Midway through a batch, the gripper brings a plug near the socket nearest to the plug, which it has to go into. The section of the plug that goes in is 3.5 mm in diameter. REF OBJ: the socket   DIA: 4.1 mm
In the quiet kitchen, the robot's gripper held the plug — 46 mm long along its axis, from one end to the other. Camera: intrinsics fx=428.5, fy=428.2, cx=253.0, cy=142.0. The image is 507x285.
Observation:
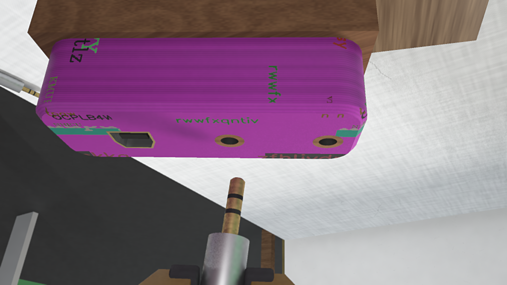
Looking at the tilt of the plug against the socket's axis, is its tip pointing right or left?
Right
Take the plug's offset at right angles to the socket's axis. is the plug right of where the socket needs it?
yes
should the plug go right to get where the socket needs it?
no
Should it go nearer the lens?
Yes
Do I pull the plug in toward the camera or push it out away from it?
Pull it in toward the camera, 4 mm.
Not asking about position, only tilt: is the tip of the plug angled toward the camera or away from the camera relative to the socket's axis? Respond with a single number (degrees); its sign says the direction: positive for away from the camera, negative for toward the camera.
4
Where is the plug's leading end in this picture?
(238, 179)
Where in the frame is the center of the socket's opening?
(229, 140)
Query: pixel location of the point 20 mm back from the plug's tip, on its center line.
(224, 267)
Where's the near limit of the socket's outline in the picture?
(229, 137)
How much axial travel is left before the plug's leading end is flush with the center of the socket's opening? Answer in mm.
8 mm
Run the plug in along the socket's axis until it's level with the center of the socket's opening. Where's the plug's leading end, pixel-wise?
(239, 149)
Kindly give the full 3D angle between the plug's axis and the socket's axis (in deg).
6°
